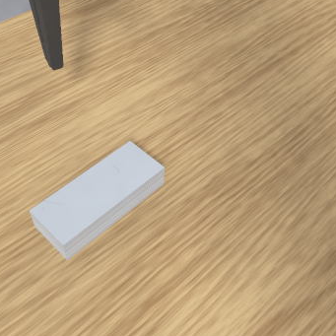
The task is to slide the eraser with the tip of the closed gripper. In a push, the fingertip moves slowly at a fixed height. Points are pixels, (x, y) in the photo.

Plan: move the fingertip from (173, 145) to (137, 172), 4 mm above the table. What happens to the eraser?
It slides along with almost no turn.
